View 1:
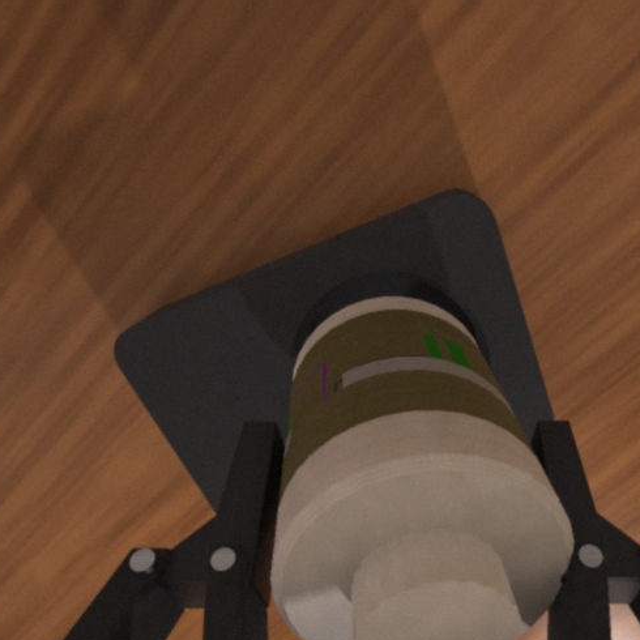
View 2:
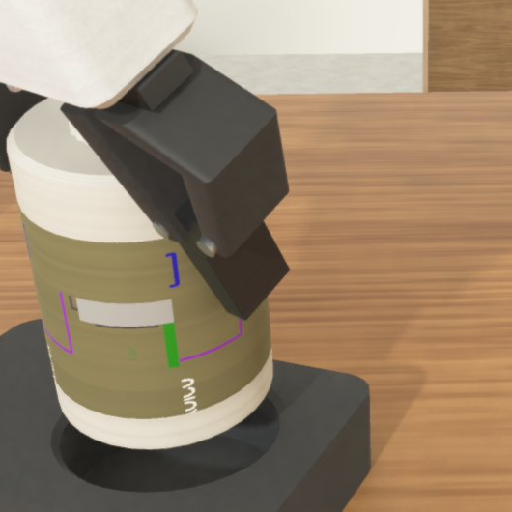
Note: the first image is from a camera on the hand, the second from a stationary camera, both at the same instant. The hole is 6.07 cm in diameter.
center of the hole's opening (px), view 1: (391,372)
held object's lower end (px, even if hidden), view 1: (390,386)
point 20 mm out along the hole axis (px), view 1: (389,396)
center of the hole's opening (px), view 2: (171,423)
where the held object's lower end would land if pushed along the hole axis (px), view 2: (172,422)
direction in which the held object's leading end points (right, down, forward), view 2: [-0.01, 0.85, 0.53]
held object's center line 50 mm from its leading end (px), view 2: (146,226)
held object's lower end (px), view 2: (168,382)
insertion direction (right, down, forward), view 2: [0.01, 0.92, 0.39]
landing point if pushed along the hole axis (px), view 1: (391,371)
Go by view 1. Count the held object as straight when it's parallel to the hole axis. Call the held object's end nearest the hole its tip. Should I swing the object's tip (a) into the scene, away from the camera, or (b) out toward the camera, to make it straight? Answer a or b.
a
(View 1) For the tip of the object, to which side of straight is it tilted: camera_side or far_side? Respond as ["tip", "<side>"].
["tip", "camera_side"]
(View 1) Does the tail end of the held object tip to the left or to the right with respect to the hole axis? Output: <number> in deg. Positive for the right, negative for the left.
7.1
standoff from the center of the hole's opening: 13.0 mm
